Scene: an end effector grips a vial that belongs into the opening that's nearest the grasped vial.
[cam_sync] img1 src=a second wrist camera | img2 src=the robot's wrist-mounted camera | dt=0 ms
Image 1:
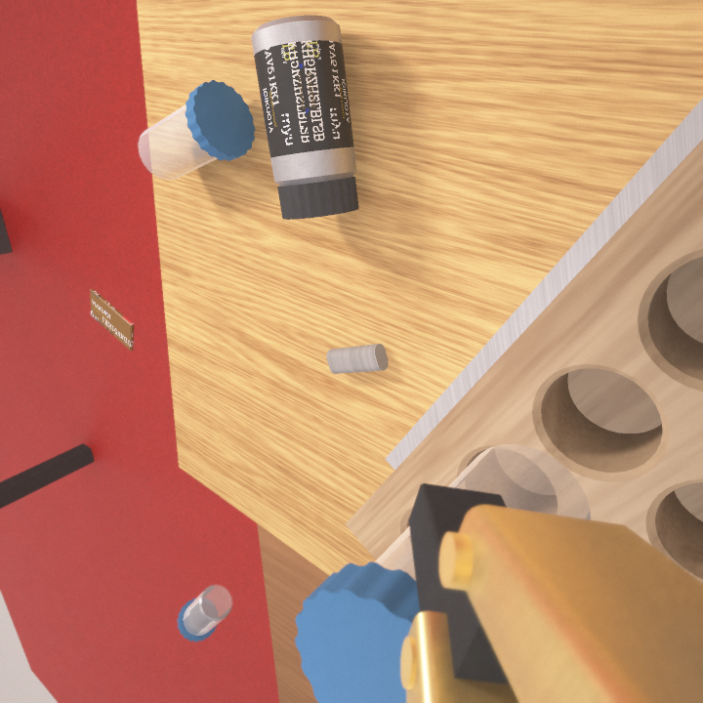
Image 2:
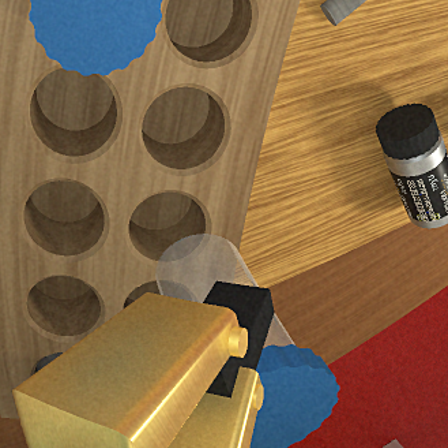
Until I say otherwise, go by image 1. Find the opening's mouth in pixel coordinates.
(595, 424)
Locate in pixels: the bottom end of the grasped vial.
(526, 499)
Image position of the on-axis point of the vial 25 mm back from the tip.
(472, 573)
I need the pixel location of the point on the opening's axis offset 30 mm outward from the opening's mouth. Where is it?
(552, 490)
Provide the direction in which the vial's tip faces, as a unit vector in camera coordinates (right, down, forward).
[0.60, -0.29, 0.74]
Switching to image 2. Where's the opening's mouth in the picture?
(168, 230)
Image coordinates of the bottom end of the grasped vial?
(198, 269)
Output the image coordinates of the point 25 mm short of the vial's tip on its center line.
(227, 331)
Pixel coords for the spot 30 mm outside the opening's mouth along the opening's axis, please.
(190, 286)
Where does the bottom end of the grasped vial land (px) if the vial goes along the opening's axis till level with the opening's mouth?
(175, 215)
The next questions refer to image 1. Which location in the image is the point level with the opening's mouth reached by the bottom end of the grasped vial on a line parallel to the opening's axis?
(572, 433)
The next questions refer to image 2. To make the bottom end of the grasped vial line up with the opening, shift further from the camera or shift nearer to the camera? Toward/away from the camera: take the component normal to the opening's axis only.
Further
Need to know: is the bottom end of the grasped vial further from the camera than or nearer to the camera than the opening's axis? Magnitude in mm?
4.6 mm nearer
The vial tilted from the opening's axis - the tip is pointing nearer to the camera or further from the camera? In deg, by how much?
3 degrees nearer
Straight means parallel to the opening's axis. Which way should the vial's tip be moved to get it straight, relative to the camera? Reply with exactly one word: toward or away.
away
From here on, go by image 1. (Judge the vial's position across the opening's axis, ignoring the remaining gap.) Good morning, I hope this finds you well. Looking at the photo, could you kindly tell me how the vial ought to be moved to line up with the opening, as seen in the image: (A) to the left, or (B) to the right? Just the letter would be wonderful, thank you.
B
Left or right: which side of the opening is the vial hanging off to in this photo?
left
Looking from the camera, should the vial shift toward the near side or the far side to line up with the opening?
Near side
